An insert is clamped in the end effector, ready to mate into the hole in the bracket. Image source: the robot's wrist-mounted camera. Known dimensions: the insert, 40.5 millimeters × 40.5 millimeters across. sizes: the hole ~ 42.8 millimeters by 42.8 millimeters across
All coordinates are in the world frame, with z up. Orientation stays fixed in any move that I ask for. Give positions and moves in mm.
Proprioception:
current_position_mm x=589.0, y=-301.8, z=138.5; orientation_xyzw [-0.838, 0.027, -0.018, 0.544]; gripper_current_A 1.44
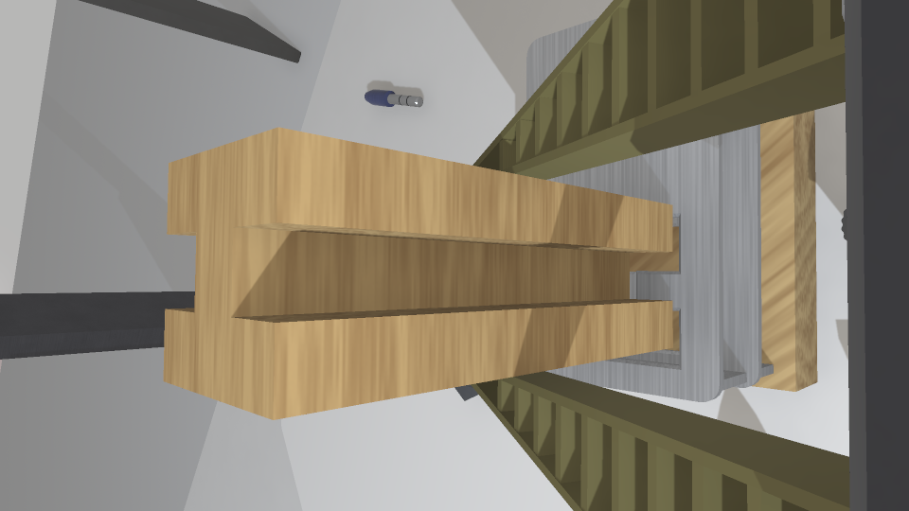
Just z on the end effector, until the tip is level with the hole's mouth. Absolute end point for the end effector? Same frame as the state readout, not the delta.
x=589.0, y=-301.8, z=135.5

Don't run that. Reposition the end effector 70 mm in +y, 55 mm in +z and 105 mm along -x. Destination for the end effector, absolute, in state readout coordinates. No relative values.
x=484.0, y=-231.8, z=193.5

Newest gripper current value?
1.44 A
